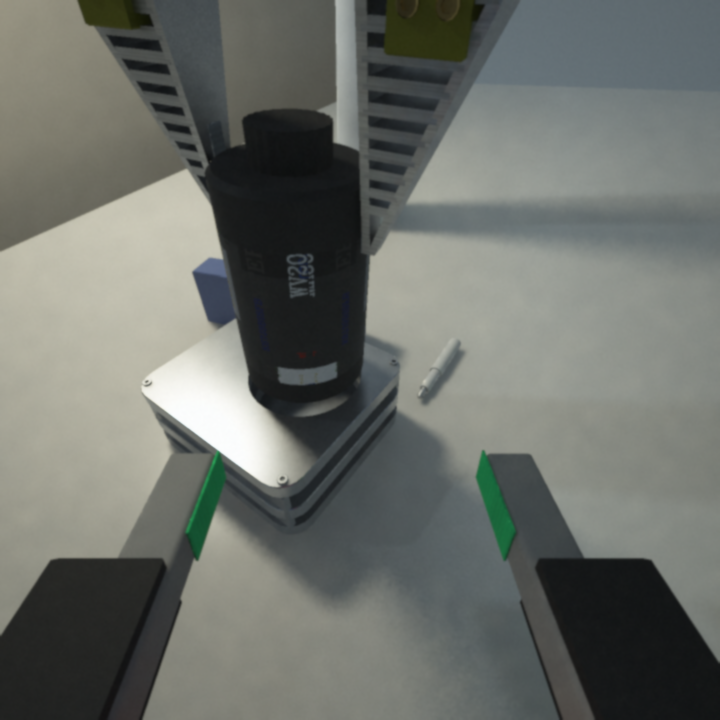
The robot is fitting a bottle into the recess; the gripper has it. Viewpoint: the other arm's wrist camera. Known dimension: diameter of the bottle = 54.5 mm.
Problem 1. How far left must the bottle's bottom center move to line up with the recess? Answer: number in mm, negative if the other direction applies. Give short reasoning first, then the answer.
Bottom at [306, 361], recess at [305, 372]
Gap along the axis ≈ 9.1 mm
Pushed straight in, it lands at [307, 374]
Its miss has a component of 2.5 px right
Scale that way ≈ 2.04 px/mm
Offset = 2.5 / 2.04 = 1.2 mm
Final answer: 1.2
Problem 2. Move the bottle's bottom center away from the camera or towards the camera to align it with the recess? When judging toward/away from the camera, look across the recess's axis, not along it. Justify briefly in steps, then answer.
Bottom at [306, 361], recess at [305, 372]
Gap along the axis ≈ 9.1 mm
Pushed straight in, it lands at [307, 374]
Its miss has a component of 2.9 px towards the camera
Scale that way ≈ 1.4 px/mm
Offset = 2.9 / 1.4 = 2.1 mm
Final answer: away
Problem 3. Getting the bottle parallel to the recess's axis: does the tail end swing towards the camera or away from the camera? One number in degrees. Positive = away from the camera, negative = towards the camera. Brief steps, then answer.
If it were straight, the bottle would be seen about 48° from end-on
It's seen about 46° from end-on
Its tail end leans 48 - 46 = 2° towards the camera, so its bottom points away from the camera
Final answer: 2
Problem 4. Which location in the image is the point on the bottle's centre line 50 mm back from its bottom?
[299, 269]
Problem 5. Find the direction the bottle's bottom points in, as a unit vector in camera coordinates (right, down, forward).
[-0.02, 0.73, 0.69]
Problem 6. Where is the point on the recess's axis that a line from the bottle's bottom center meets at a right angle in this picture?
[303, 358]
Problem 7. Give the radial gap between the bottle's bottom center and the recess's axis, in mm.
2.4 mm
